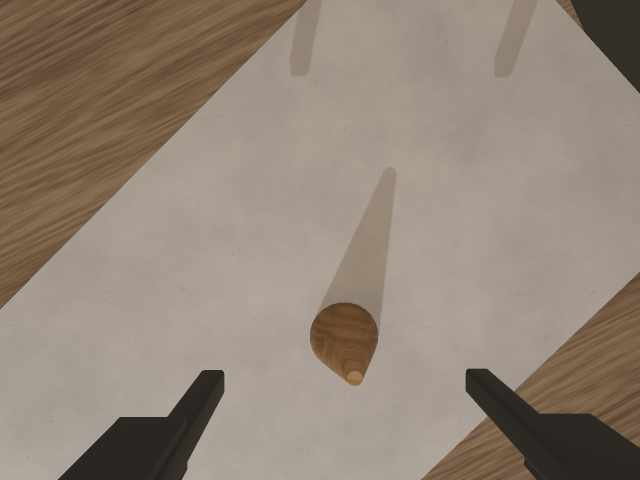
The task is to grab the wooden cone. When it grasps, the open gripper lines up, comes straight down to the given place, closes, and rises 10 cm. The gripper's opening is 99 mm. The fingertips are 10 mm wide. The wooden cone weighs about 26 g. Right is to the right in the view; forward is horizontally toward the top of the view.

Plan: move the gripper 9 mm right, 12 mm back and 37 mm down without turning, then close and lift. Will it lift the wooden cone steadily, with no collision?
Yes.

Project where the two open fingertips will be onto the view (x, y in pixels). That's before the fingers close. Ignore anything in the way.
[260, 371] and [450, 369]

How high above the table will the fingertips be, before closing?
54 mm

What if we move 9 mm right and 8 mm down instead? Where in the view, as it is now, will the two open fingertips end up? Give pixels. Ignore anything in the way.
[250, 372] and [477, 371]

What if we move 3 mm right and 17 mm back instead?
[232, 420] and [470, 418]
